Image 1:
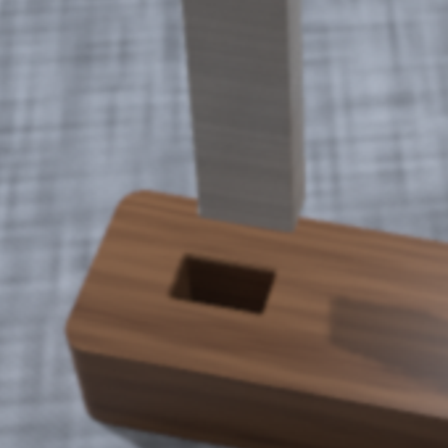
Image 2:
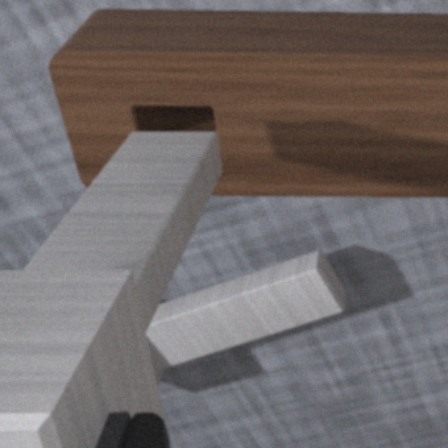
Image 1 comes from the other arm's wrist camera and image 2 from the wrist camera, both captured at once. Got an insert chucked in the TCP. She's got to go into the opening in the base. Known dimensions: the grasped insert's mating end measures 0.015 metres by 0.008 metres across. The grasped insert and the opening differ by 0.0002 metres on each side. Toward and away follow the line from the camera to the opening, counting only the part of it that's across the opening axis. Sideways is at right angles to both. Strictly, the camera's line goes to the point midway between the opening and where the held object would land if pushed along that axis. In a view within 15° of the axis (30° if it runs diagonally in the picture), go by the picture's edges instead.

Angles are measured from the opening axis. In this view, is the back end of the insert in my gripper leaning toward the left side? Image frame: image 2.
Yes
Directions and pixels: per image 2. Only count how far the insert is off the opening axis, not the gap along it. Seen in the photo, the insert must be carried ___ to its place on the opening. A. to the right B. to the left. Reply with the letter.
B
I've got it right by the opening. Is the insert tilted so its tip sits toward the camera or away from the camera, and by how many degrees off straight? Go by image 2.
Tip away from the camera, 5°
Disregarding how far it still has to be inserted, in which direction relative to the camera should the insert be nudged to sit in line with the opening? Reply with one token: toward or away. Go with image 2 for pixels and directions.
away
